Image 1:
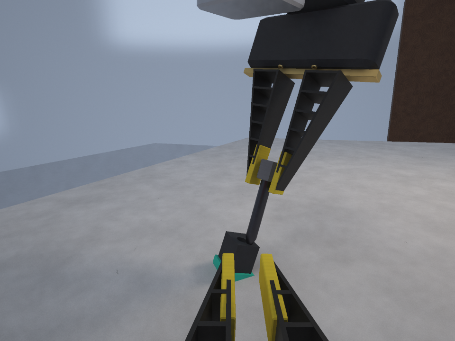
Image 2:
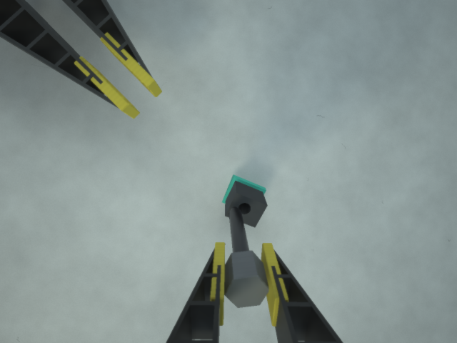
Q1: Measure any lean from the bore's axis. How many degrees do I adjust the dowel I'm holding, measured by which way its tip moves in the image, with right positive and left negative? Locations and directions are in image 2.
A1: 3°

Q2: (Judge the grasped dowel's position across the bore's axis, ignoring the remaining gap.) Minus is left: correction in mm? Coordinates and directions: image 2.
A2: 8.7 mm
